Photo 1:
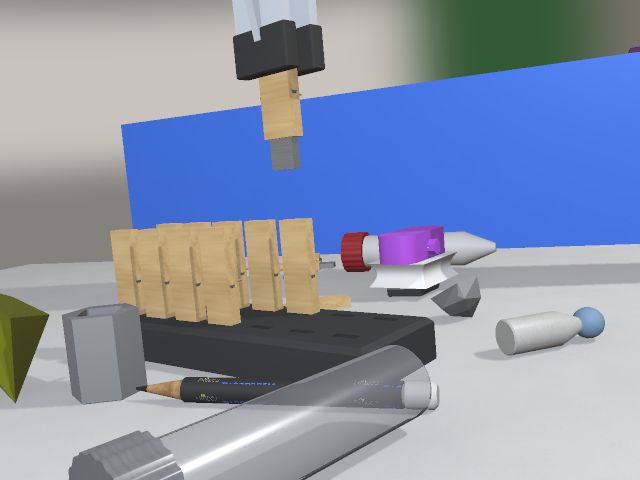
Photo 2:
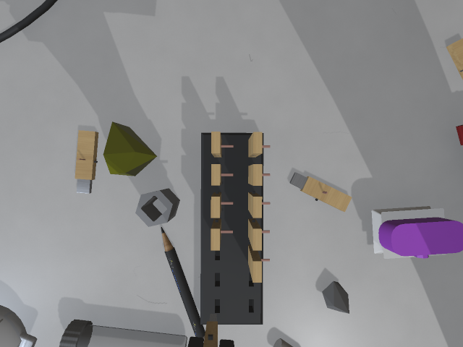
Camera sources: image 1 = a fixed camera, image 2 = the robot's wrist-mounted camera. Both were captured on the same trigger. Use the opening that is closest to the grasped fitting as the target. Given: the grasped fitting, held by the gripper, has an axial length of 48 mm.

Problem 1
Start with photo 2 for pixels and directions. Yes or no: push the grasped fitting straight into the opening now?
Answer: Yes. It's lined up and straight, so guide it straight in.
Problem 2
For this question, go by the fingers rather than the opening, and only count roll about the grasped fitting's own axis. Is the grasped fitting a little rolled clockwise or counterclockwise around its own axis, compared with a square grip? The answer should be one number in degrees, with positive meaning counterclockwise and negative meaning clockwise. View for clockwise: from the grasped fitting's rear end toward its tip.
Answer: 5
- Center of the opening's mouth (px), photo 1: [301, 331]
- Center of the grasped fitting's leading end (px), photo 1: [286, 169]
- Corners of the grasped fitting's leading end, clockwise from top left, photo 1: [273, 170], [293, 168], [300, 168], [279, 170]
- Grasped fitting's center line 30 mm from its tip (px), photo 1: [278, 80]
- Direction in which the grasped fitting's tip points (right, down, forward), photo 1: [0.09, 0.99, 0.10]
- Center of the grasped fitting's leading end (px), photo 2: [213, 322]
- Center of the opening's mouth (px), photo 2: [217, 279]
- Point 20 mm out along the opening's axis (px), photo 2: [216, 291]
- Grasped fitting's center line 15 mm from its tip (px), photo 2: [211, 340]
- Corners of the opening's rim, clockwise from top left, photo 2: [214, 273], [219, 273], [219, 286], [214, 286]
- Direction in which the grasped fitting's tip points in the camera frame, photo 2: [-0.01, 0.00, 1.00]
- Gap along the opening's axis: 56 mm
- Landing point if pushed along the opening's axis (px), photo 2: [217, 279]
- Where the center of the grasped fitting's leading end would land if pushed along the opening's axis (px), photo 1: [301, 331]
